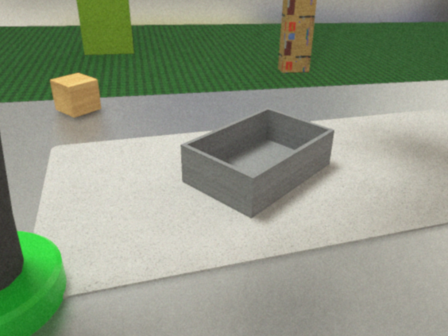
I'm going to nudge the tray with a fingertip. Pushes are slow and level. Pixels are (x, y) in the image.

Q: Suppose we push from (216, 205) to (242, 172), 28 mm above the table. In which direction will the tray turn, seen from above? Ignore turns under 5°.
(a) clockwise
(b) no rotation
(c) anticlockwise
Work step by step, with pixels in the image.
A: In the image, it goes mostly up.
The center of mass is at (260, 160). Projected to the push's height, it's at (261, 147).
The push's line passes through the center of mass.
Pushing up, through the center of mass, slides it with almost no turn.
Answer: b
